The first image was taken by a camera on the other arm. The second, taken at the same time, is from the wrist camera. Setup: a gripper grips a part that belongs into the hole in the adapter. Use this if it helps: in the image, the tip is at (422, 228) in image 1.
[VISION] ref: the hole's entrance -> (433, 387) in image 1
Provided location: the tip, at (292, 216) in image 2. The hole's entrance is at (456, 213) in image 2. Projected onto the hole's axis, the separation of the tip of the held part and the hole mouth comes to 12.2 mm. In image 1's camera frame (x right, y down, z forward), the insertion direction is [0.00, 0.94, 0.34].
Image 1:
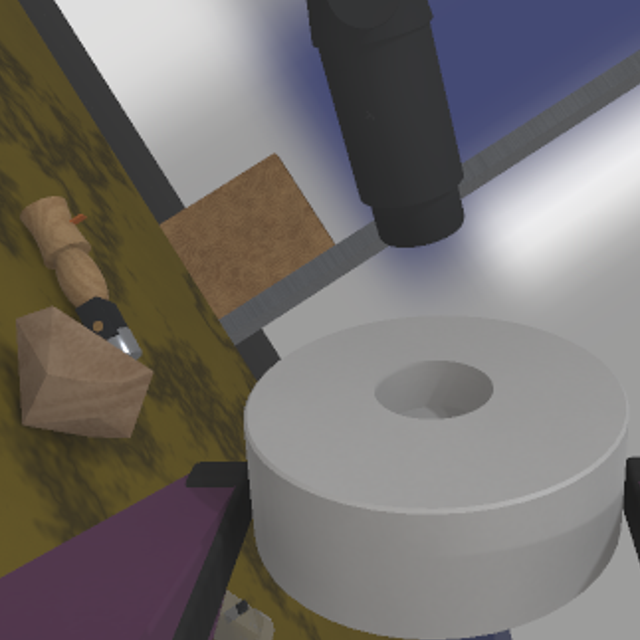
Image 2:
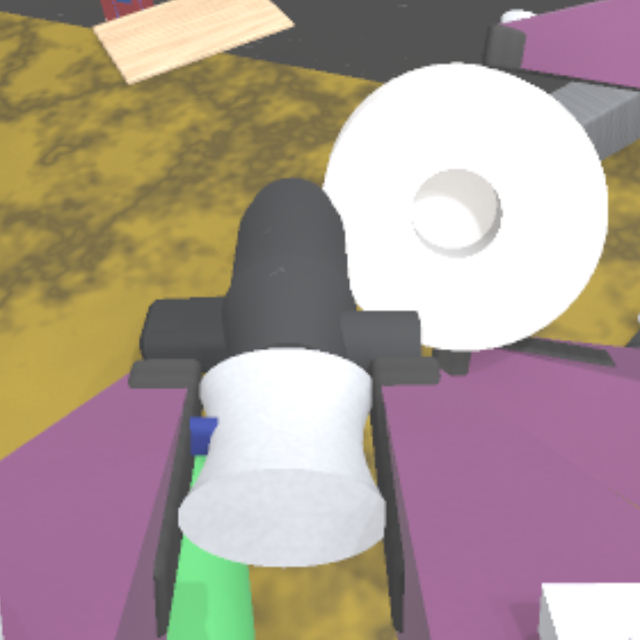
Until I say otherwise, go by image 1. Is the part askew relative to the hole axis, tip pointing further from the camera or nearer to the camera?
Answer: Further

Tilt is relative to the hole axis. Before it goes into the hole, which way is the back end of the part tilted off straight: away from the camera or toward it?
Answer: The back end is tilted 5° toward the camera.

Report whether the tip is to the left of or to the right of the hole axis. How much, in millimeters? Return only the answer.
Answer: Left, 1 mm

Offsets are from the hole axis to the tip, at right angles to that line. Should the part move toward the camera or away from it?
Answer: toward

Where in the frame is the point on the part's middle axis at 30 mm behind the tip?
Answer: (372, 27)

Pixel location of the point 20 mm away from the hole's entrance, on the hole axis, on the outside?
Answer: (431, 236)

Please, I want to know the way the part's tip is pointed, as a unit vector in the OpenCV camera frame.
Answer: [0.20, 0.89, 0.42]

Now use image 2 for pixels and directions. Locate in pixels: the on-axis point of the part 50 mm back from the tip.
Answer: (287, 417)

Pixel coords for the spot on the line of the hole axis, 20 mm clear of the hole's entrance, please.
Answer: (469, 242)

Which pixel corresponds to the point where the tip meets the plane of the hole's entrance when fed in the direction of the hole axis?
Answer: (297, 200)

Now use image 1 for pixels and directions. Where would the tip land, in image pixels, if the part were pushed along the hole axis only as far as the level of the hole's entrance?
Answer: (424, 304)

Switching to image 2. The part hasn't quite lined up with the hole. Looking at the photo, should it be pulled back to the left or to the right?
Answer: It should be pulled back to the right.
